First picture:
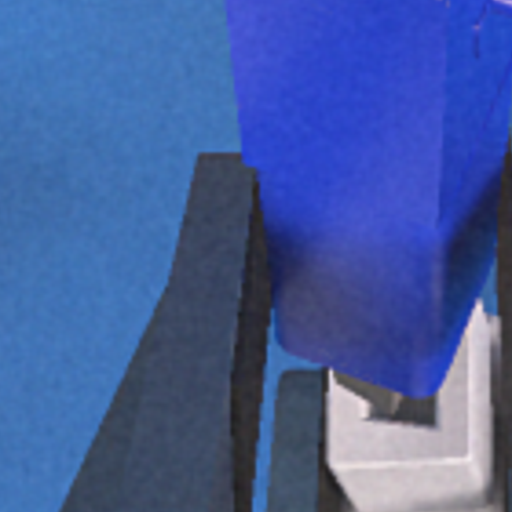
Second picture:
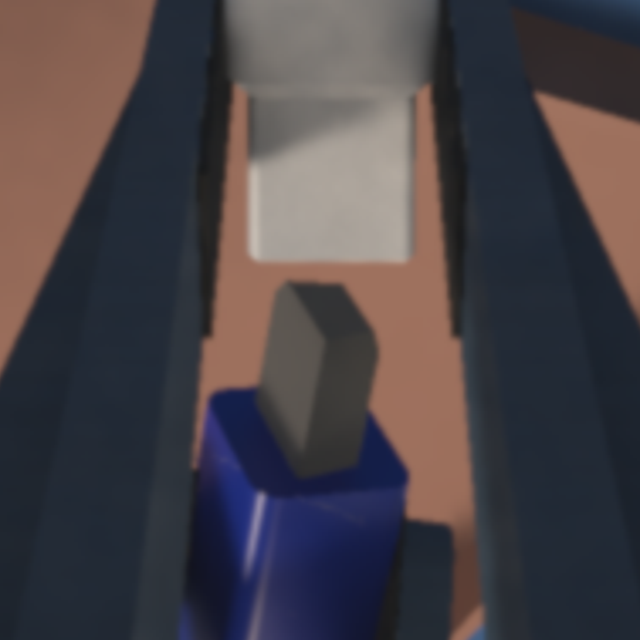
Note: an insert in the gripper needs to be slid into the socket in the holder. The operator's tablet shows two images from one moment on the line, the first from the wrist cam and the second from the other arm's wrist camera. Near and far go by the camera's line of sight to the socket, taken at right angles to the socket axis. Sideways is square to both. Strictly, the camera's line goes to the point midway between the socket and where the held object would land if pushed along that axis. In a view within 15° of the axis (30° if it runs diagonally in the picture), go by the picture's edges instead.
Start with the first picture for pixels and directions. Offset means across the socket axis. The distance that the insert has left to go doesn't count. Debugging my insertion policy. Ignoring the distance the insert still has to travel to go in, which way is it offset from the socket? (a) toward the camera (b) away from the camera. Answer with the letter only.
a

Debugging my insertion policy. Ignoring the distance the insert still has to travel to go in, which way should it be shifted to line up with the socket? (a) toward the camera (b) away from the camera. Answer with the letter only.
b

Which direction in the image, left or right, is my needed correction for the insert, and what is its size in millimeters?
Right, 0.8 mm

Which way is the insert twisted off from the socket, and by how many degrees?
Clockwise, 21°

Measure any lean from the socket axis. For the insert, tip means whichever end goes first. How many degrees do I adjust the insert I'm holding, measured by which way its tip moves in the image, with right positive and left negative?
10°

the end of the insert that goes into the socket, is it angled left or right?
left
